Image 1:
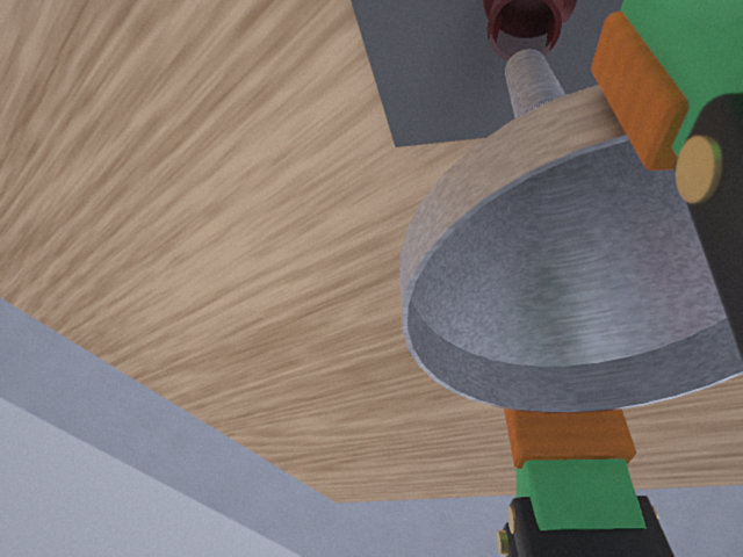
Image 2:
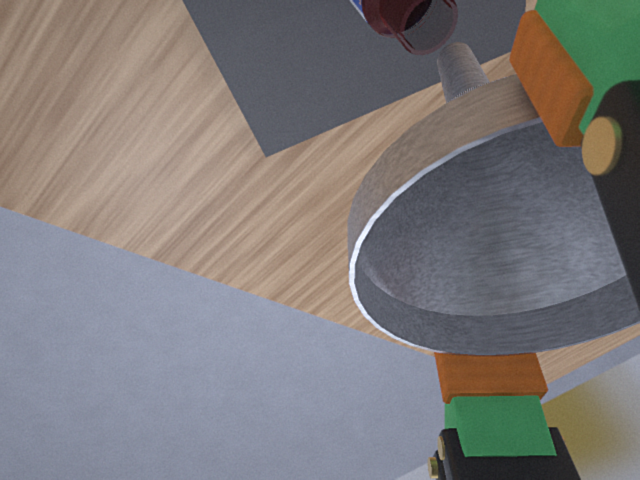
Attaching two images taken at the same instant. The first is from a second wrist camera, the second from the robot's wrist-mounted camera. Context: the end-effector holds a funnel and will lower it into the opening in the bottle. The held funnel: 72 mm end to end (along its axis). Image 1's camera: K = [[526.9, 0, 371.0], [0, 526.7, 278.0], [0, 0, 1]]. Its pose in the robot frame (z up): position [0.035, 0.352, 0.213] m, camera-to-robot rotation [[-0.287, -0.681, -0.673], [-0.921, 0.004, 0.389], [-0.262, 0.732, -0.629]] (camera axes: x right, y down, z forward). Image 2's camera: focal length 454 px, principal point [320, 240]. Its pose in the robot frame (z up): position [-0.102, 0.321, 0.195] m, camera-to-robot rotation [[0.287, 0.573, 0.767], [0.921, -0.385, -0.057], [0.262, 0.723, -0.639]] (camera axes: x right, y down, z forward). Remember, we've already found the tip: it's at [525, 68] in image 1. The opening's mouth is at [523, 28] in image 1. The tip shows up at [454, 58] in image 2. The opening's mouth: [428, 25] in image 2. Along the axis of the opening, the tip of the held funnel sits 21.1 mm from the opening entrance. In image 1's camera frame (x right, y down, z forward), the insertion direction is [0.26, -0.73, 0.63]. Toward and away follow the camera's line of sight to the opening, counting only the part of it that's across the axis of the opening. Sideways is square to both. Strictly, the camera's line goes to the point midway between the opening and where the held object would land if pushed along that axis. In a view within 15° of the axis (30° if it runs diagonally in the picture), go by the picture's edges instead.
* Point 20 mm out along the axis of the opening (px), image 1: [516, 65]
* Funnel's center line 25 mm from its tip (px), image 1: [548, 128]
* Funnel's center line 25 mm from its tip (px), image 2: [474, 110]
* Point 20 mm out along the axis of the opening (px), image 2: [459, 55]
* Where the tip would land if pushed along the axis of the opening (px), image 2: [422, 26]
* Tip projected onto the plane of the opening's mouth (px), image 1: [531, 29]

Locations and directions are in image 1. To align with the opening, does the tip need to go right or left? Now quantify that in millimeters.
2 mm left

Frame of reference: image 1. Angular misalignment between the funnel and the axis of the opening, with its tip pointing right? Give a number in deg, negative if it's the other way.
-15

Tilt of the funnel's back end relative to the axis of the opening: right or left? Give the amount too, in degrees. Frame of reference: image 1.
15° right
